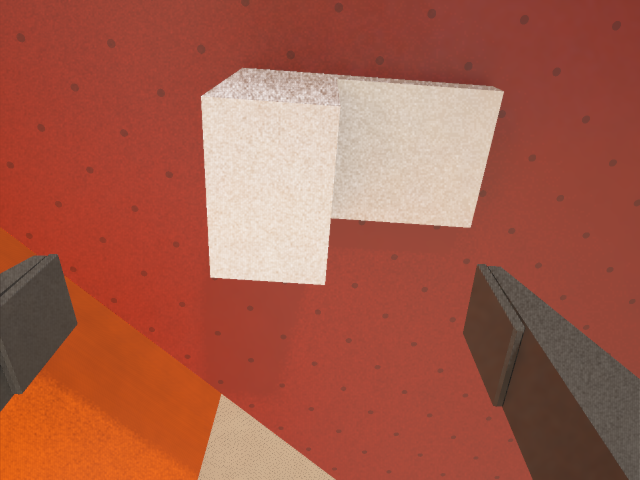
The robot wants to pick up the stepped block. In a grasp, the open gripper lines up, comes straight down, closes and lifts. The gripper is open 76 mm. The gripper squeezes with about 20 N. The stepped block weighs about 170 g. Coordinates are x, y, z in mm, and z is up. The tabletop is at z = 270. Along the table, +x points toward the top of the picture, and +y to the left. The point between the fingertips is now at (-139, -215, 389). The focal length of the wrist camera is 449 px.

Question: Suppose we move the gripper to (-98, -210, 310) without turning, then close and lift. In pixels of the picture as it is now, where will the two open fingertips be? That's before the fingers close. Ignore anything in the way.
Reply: (150, 34) and (398, 39)

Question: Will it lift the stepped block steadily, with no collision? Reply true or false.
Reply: false

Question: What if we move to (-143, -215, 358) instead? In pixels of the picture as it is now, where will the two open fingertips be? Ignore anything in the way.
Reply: (136, 235) and (432, 242)

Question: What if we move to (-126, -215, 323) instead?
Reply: (168, 133) and (415, 138)

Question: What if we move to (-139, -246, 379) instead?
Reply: (238, 263) and (600, 271)
